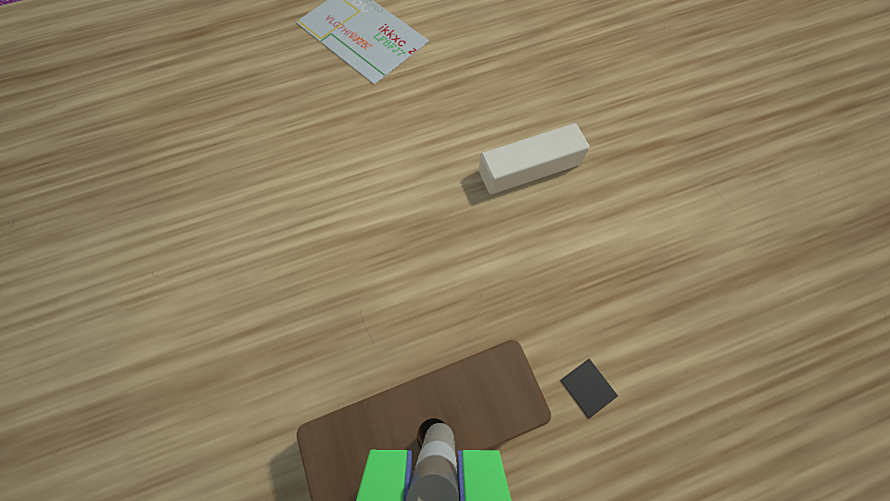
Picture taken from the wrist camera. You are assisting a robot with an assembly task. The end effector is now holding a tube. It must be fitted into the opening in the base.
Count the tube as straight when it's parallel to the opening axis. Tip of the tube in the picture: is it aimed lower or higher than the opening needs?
higher
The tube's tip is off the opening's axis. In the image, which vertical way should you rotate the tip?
Down
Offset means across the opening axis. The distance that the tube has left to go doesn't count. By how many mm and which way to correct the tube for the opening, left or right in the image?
2.7 mm left
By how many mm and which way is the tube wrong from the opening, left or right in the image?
2.7 mm right
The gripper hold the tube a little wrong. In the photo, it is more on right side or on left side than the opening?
Right side
